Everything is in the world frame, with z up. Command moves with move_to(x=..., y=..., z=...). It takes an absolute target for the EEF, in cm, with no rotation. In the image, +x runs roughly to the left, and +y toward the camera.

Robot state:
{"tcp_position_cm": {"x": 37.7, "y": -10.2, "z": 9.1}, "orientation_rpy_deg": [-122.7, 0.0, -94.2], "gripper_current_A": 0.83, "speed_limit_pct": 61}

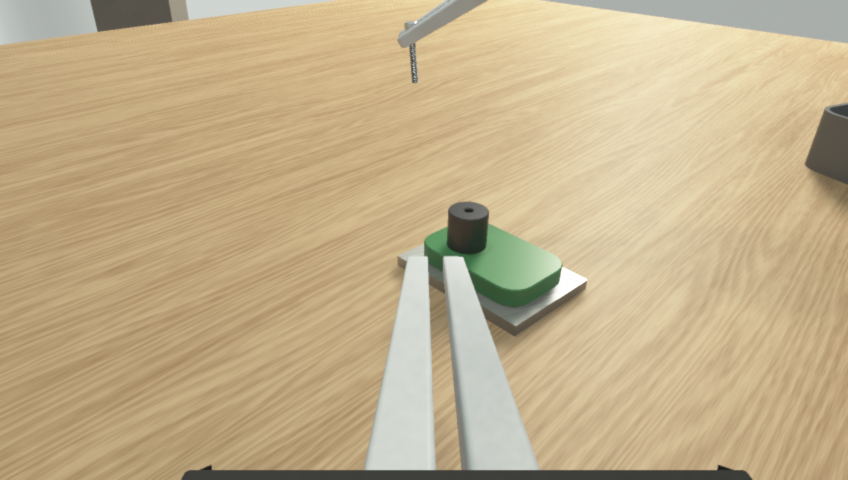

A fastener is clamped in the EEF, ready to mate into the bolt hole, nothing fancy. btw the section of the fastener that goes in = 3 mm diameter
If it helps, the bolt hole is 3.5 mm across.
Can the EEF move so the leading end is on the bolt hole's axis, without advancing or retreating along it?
move_to(x=35.5, y=-6.9, z=9.1)
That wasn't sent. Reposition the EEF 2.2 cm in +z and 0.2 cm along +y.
move_to(x=37.7, y=-10.0, z=11.3)
